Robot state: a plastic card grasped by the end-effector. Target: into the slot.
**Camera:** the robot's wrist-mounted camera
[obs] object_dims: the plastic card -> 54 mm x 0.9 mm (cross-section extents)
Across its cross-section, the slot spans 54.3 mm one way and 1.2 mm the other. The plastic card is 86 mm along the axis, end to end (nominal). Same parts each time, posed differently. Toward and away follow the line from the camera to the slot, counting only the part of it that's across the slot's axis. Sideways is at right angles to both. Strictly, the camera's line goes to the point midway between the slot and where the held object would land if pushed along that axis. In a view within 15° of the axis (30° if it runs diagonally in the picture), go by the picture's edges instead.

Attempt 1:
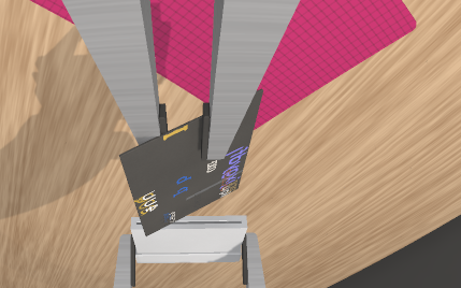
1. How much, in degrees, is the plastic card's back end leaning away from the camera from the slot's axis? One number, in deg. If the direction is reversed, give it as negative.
-5

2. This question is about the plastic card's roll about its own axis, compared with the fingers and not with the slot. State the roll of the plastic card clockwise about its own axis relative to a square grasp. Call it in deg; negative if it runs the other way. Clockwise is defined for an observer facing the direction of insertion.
-28

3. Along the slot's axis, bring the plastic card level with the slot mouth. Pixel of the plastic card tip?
(192, 215)

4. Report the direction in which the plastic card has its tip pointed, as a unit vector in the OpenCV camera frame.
[0.01, 0.34, 0.94]

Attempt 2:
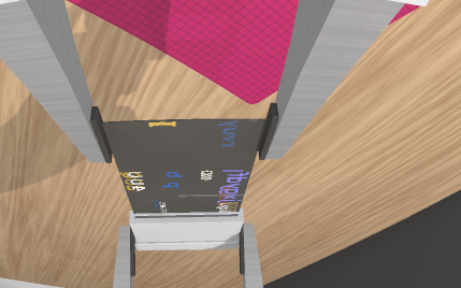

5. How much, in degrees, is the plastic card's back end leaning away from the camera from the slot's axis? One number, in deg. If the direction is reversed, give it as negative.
0

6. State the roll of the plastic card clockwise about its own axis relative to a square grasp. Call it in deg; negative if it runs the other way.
0

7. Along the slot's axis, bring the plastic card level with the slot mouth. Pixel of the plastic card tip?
(186, 215)

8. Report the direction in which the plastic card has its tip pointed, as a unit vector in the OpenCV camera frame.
[0.01, 0.34, 0.94]

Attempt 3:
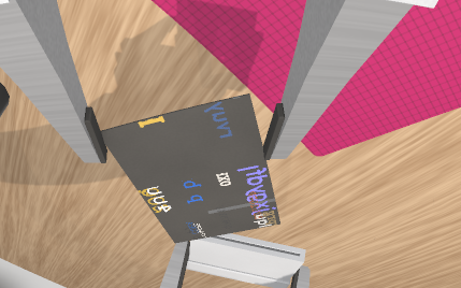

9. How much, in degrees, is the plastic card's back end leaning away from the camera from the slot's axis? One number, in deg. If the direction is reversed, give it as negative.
0

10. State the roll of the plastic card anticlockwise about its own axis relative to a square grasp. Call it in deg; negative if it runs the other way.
+1

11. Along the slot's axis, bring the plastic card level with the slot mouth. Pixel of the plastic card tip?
(225, 239)

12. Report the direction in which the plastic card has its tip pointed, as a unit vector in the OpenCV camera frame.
[0.30, 0.50, 0.82]

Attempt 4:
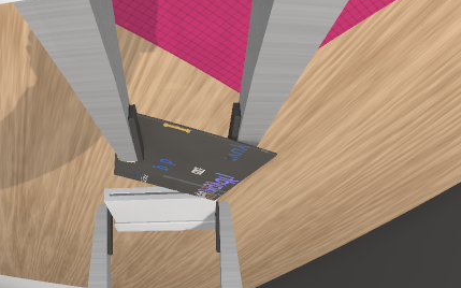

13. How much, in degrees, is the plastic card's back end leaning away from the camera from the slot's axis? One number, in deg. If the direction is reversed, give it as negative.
-14

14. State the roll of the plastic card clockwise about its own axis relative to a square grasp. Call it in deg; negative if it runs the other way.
+14

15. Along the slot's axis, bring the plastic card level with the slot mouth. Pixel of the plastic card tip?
(165, 192)

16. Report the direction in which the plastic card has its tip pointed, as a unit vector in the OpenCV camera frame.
[-0.18, 0.14, 0.97]

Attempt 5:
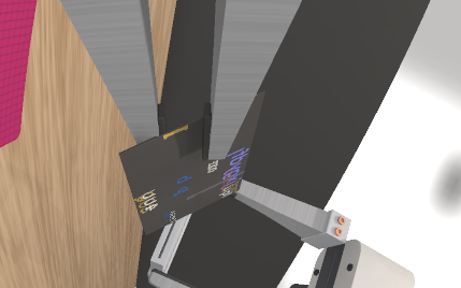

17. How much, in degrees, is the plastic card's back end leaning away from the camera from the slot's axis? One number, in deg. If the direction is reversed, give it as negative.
+2

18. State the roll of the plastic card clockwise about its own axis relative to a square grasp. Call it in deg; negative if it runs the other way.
-26

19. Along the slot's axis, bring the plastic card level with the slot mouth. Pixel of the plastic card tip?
(191, 216)

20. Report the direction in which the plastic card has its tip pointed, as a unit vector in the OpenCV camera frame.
[0.01, 0.34, 0.94]

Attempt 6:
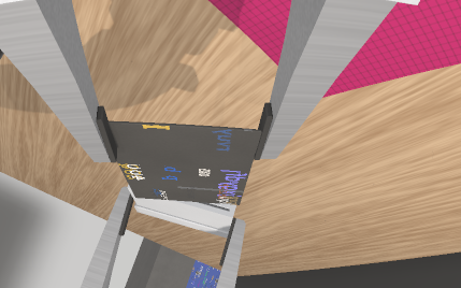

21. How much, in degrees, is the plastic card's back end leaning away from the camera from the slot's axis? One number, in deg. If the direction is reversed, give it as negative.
0

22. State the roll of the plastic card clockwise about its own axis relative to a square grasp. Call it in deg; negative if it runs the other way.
+6

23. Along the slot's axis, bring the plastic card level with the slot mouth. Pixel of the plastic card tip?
(188, 205)

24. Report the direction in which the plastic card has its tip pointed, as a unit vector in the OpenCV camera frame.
[0.04, 0.25, 0.97]
